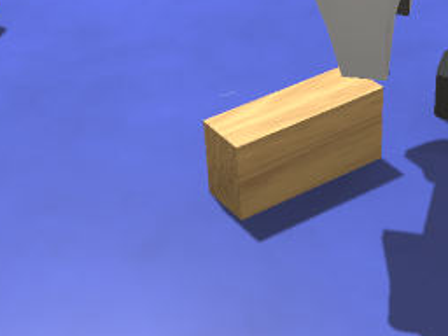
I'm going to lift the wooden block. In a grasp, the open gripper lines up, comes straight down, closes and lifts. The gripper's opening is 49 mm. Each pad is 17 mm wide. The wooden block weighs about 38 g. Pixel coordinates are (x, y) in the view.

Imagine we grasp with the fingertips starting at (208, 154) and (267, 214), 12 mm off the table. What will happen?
It's held firmly, and lifts cleanly.
